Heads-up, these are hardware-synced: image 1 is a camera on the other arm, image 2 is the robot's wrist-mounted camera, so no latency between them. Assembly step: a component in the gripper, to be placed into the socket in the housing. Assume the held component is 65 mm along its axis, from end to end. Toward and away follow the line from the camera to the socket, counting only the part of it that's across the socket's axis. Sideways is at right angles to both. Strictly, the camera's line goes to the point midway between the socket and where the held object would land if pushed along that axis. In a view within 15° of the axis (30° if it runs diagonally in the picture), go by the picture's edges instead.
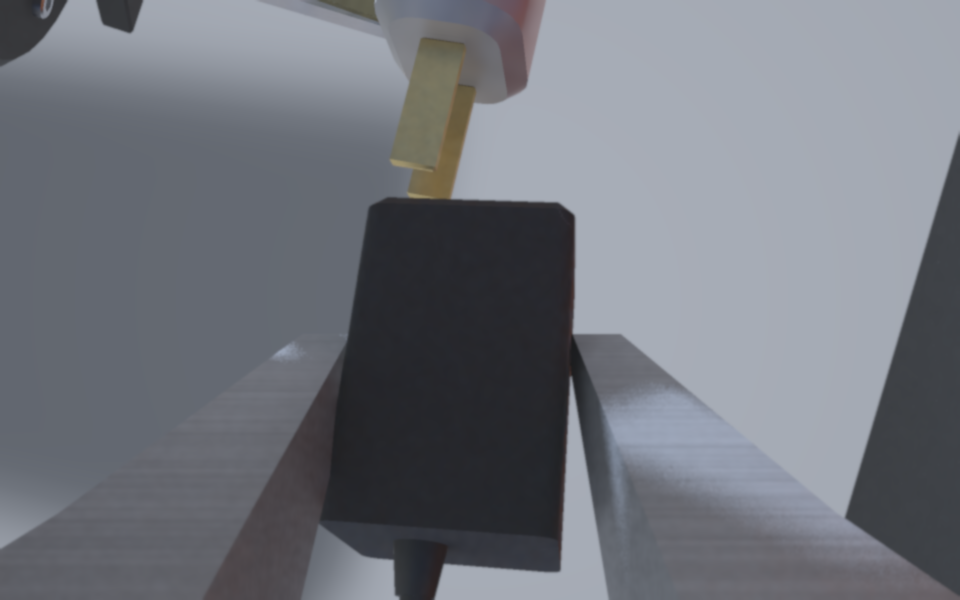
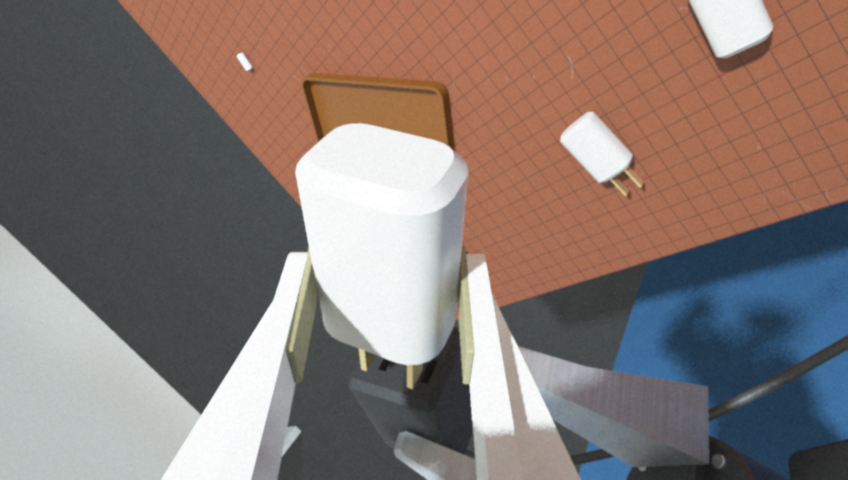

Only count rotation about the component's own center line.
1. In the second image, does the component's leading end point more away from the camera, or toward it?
away
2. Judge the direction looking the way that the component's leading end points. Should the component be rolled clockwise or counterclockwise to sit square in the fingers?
counterclockwise
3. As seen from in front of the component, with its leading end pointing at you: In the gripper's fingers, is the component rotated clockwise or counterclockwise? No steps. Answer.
counterclockwise
